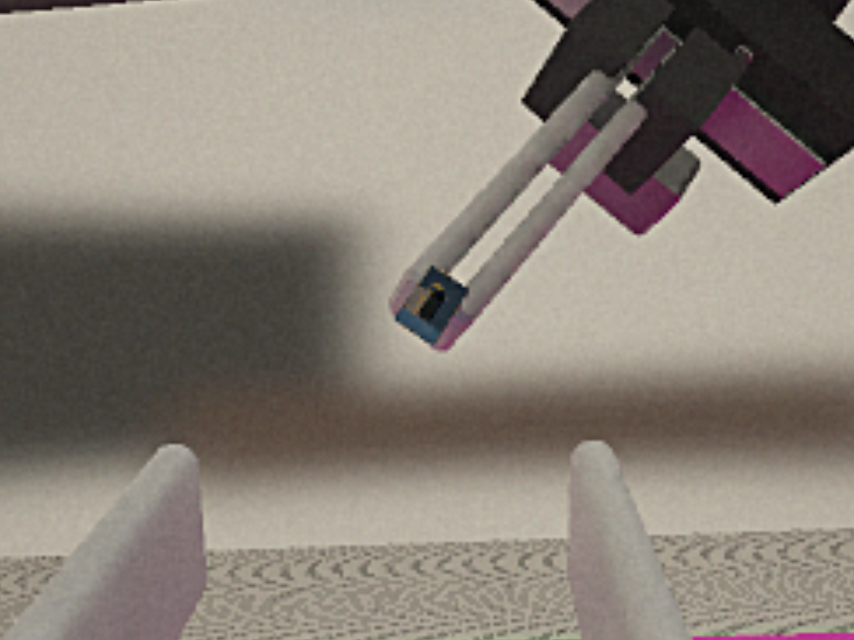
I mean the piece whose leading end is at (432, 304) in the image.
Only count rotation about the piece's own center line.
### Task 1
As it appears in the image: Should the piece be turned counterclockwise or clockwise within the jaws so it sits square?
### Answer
Clockwise
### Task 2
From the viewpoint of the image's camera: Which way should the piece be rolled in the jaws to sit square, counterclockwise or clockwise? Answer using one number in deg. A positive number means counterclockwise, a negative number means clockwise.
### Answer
-6.5
